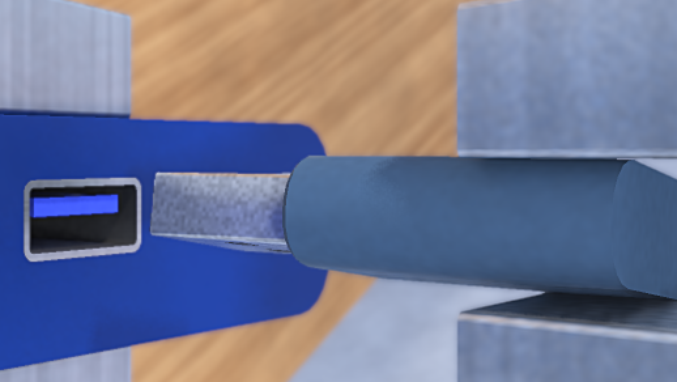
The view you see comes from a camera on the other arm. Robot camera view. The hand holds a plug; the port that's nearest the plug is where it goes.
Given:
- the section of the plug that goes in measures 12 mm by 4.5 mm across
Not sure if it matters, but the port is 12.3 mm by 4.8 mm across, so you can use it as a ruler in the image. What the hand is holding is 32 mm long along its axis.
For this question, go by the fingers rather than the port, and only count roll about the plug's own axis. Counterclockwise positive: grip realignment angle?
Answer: +9°

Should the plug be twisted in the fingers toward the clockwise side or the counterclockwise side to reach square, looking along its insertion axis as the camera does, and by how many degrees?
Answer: the counterclockwise side, 9 degrees

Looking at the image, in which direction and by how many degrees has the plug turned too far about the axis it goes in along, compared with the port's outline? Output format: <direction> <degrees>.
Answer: clockwise 9

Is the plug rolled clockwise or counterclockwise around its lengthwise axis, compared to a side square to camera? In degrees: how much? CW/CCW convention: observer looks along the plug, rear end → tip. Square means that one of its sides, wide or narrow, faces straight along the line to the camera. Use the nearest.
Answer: 5° clockwise

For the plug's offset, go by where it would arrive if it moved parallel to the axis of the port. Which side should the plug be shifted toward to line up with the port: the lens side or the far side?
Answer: the lens side

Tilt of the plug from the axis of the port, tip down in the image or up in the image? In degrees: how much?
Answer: 0°

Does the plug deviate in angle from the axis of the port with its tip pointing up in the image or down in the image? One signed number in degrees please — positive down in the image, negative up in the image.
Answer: 0

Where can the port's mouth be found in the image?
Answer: (85,217)

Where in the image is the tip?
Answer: (199,213)

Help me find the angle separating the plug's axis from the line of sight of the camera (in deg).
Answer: 54

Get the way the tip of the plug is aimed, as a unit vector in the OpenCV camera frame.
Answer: [-0.72, 0.00, 0.69]

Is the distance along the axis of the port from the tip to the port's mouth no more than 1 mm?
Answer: No

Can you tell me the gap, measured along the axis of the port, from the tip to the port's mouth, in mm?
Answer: 7.3

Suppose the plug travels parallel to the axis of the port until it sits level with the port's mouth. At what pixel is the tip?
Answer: (124,209)

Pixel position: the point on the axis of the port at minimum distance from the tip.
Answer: (160,221)
